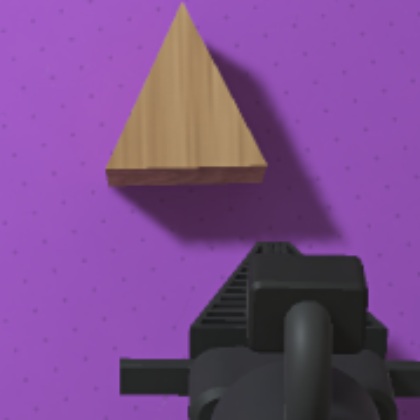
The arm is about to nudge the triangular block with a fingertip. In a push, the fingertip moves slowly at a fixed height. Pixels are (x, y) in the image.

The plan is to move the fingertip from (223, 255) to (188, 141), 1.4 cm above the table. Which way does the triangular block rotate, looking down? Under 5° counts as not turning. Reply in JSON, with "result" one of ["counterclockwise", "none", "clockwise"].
{"result": "none"}

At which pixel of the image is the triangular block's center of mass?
(184, 122)

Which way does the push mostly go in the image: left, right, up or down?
up
